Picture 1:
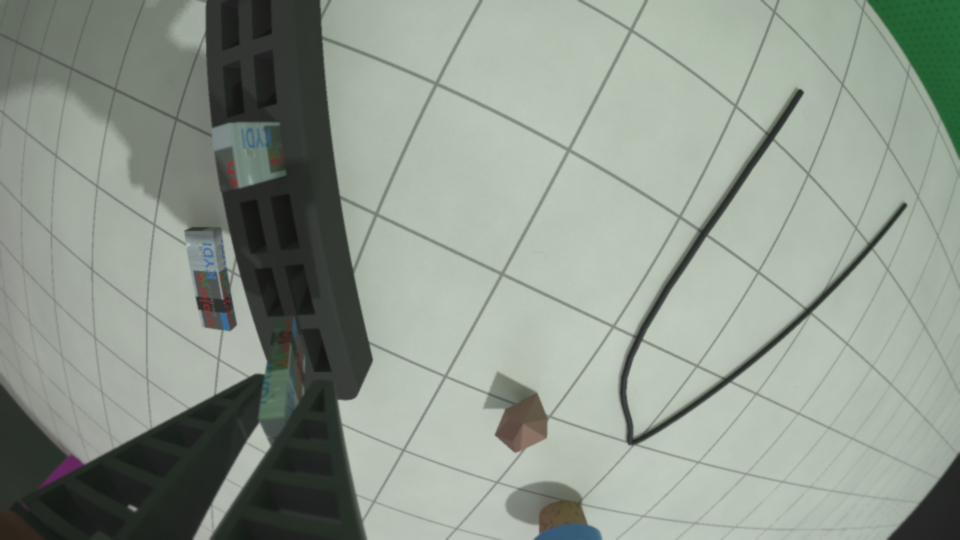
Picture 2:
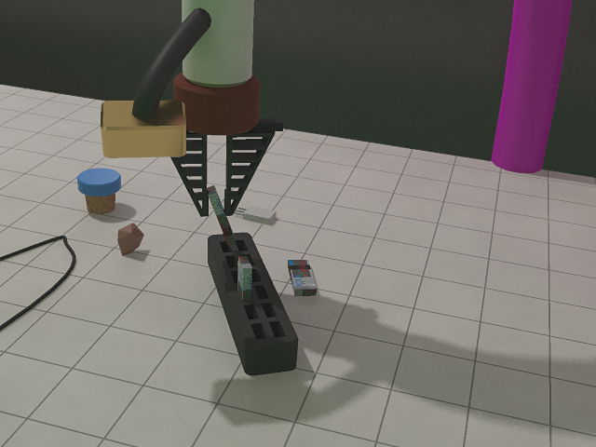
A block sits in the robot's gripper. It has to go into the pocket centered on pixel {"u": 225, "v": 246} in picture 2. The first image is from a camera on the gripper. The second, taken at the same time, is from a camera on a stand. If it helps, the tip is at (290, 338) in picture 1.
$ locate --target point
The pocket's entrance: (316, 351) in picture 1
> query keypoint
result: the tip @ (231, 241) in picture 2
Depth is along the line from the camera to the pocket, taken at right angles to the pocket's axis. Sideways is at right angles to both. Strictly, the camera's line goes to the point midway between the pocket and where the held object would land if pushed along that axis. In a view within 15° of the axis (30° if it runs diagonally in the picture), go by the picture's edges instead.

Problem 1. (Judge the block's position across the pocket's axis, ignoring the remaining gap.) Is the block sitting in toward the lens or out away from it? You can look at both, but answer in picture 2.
in
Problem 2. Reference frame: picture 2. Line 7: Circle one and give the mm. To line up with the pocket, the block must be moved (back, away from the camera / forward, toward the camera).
Back, away from the camera, 9.6 mm
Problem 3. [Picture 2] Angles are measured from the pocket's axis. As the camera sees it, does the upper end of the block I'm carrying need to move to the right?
Yes
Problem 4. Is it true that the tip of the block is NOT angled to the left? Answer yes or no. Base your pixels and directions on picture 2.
yes
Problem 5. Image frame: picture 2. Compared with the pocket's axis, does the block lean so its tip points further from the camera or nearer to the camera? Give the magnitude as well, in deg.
nearer, 4 degrees
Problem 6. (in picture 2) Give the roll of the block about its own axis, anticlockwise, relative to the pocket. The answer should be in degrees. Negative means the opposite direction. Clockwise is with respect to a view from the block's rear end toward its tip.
-5
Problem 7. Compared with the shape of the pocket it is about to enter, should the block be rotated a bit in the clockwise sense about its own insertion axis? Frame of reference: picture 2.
No
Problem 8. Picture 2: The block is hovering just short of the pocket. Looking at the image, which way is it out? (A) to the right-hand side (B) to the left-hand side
A
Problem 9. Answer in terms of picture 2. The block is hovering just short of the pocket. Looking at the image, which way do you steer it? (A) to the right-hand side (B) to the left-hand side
B
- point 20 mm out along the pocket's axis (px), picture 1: (292, 385)
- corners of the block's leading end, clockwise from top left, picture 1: (275, 317), (294, 314), (305, 358), (287, 360)
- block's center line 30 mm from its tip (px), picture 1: (284, 405)
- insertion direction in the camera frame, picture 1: [0.00, -0.31, 0.95]
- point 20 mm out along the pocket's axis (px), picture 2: (226, 222)
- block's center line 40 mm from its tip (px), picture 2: (212, 193)
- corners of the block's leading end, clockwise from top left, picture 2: (226, 238), (234, 235), (236, 244), (228, 247)
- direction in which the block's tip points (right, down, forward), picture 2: [0.30, 0.86, 0.41]
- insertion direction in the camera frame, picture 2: [-0.06, 0.89, 0.46]
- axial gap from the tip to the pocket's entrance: 10.0 mm
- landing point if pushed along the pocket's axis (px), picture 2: (231, 253)
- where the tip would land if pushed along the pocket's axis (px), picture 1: (303, 323)
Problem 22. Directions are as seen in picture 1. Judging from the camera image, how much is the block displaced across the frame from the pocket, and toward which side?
9.0 mm toward the left
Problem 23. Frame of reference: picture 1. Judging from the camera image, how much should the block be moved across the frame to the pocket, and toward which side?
9.0 mm toward the right
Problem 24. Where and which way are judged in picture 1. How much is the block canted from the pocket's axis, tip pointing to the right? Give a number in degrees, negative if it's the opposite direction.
-19
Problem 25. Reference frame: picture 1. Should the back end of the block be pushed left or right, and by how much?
Left, 19°
